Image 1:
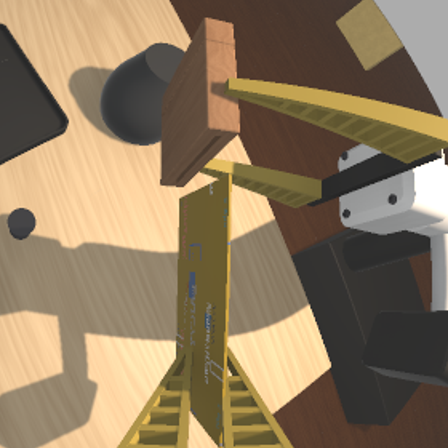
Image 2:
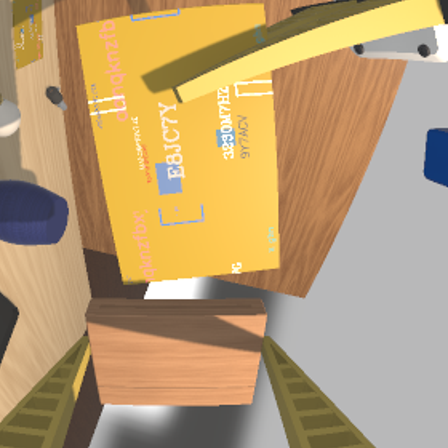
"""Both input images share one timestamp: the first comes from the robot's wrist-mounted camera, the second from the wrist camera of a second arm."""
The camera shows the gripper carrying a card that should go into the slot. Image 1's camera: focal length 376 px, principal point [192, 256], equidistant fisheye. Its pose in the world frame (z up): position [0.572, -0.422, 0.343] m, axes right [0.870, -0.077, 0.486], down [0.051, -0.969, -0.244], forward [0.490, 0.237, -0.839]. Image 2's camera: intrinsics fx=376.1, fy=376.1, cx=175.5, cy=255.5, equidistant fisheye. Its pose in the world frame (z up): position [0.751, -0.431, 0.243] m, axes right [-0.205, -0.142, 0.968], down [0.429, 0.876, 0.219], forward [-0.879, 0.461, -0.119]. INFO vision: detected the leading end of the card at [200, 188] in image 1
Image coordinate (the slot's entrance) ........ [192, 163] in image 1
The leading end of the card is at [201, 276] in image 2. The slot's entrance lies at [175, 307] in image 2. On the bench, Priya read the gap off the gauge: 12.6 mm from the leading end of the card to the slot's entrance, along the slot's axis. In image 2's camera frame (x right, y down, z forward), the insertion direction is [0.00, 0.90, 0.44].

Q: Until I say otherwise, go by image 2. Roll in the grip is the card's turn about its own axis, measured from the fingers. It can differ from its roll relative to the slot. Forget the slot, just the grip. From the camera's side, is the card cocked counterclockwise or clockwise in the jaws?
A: clockwise

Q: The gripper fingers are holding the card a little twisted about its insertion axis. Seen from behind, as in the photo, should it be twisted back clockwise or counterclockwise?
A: Counterclockwise

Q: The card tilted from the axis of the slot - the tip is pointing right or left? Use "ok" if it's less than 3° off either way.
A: right

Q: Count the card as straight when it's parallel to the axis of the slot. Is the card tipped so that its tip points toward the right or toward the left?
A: Its tip points toward the right.
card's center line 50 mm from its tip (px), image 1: [197, 326]
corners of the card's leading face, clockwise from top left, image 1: [180, 197], [227, 174], [229, 175], [182, 197]
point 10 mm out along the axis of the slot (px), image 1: [193, 187]
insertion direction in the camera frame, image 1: [-0.01, -0.99, 0.11]
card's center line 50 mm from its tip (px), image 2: [184, 128]
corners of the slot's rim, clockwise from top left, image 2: [101, 304], [250, 304], [250, 307], [101, 307]
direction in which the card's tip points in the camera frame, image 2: [0.12, 0.89, 0.44]
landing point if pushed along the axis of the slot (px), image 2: [200, 307]
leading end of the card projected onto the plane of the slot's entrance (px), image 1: [200, 155]

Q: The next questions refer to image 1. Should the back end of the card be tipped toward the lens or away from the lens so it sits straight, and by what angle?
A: Toward the lens, 7°
